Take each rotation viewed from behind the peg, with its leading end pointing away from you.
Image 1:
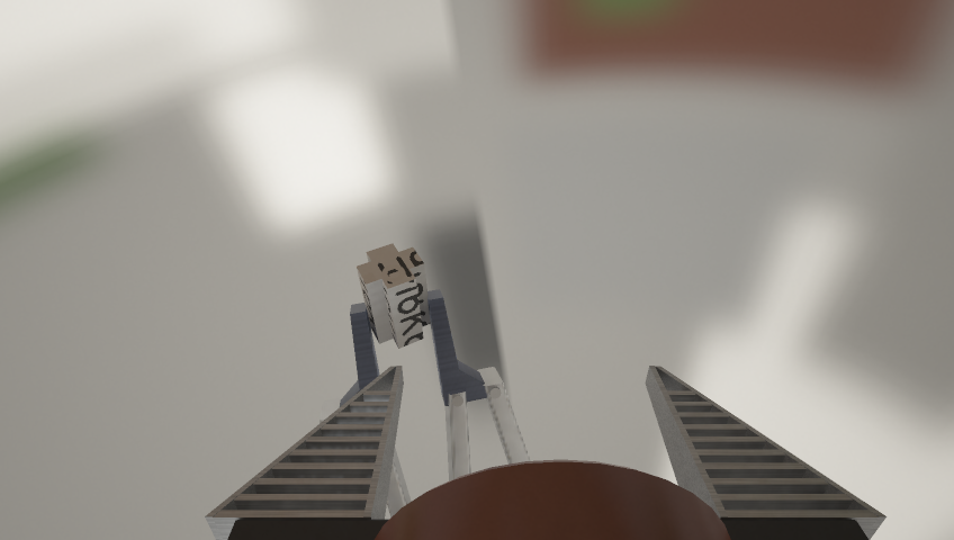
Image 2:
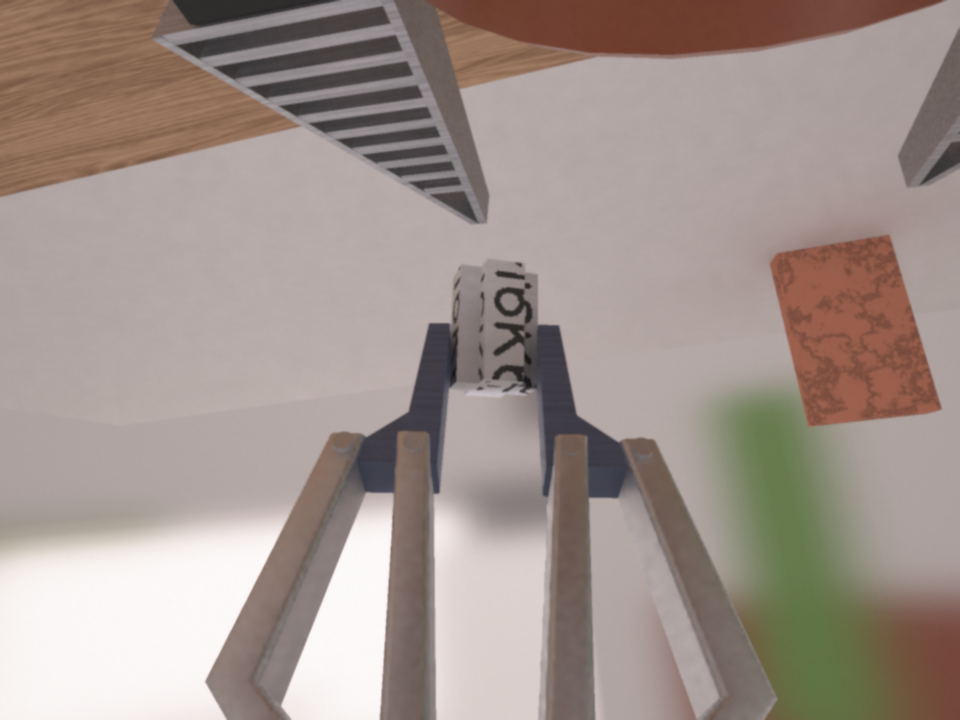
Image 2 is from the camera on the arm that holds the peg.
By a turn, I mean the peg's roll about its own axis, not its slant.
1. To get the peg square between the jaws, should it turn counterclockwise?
yes
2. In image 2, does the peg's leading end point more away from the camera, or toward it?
away
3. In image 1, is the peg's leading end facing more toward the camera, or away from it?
toward
